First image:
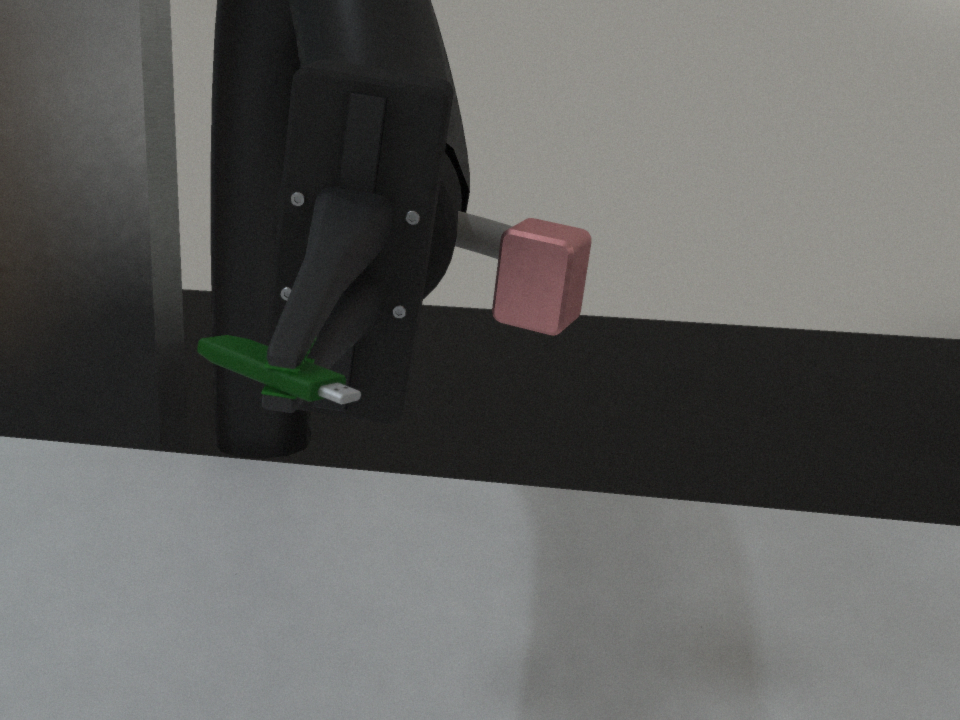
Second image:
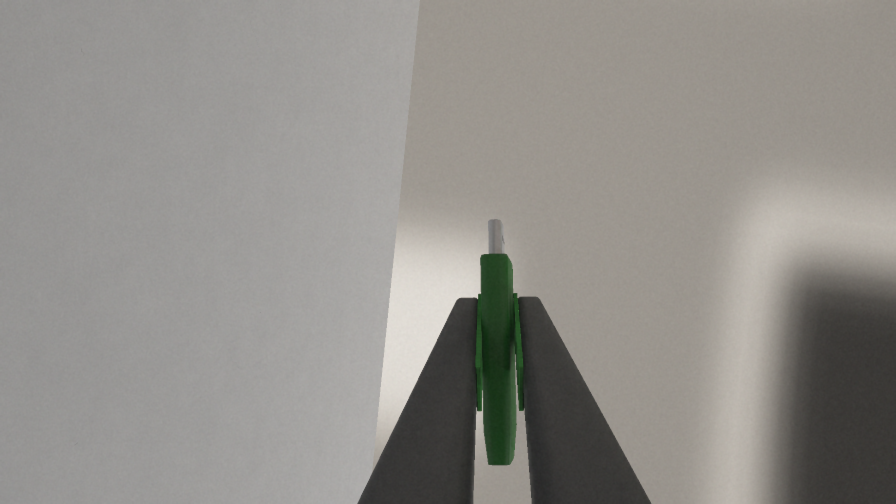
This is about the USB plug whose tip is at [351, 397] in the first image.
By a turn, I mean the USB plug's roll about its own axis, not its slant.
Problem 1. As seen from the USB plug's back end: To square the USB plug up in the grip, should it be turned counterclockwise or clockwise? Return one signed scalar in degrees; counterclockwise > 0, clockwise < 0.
-5
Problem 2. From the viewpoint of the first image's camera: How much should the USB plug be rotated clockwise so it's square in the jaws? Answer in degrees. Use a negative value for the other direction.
-5
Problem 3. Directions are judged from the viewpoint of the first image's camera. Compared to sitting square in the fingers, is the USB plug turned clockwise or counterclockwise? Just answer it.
Clockwise
